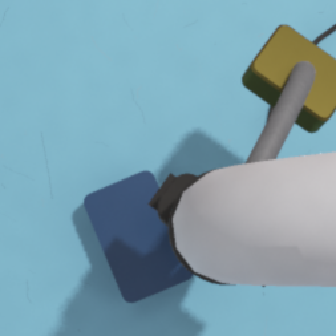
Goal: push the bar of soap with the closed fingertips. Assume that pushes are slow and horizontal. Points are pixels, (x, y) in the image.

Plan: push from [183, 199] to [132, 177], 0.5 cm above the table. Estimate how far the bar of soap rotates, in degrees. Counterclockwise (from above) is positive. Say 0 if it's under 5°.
22
